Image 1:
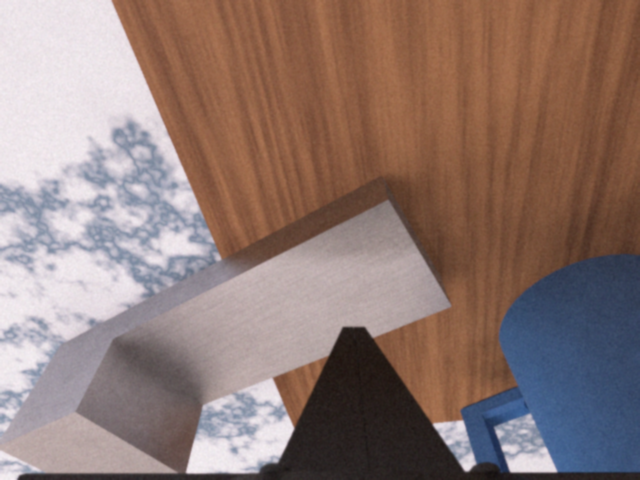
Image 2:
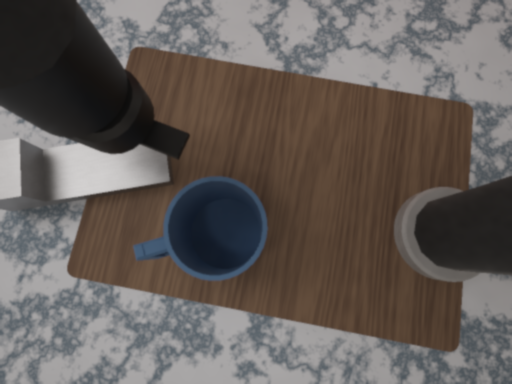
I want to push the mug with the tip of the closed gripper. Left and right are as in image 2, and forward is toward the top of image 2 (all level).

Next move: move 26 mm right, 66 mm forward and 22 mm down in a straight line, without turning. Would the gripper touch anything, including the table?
No.
